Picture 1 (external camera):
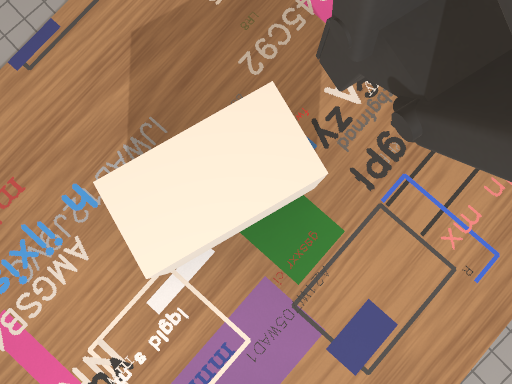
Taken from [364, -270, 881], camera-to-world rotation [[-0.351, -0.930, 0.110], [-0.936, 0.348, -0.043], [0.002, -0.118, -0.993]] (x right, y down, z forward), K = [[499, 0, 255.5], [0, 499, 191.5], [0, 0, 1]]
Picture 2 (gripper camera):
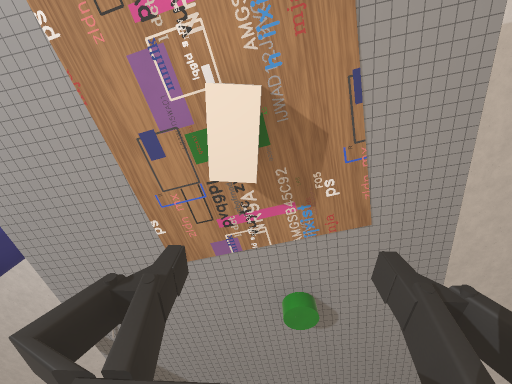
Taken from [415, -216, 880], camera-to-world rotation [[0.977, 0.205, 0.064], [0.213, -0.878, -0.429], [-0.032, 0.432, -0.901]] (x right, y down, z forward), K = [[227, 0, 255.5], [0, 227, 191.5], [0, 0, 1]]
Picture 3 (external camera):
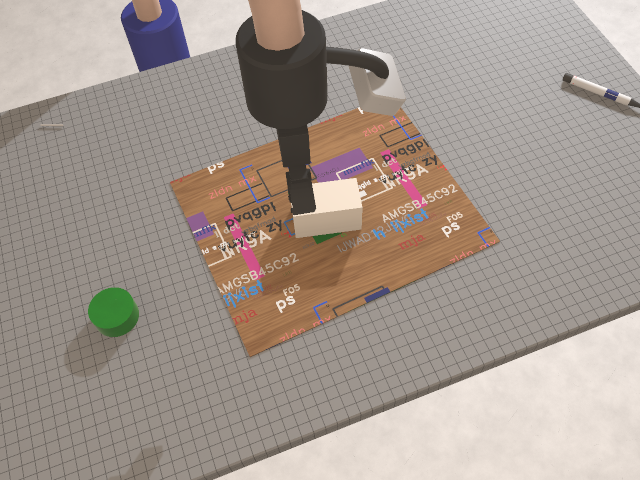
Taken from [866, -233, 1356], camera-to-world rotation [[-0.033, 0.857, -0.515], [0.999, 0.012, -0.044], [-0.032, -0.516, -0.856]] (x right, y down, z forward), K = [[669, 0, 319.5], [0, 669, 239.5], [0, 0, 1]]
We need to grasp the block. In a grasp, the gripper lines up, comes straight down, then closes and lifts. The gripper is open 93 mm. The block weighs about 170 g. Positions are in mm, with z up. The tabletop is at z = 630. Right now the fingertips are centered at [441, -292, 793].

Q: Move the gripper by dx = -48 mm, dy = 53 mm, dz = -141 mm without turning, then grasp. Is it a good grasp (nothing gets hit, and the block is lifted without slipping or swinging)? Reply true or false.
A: true

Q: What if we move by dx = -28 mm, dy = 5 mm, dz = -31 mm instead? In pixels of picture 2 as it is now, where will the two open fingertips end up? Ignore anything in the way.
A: [156, 209] and [311, 213]

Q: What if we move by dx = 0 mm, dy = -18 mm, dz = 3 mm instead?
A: [182, 289] and [362, 295]

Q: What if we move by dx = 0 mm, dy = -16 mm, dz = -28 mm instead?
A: [198, 248] and [344, 252]

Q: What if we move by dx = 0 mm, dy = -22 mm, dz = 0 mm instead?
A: [183, 290] and [356, 296]

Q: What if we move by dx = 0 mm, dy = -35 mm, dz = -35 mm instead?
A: [197, 261] and [331, 265]

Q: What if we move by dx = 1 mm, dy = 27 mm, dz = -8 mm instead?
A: [199, 205] and [394, 210]

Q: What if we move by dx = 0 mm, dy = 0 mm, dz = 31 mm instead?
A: [161, 317] and [412, 327]

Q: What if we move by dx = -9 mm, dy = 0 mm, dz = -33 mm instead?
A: [188, 219] and [337, 223]
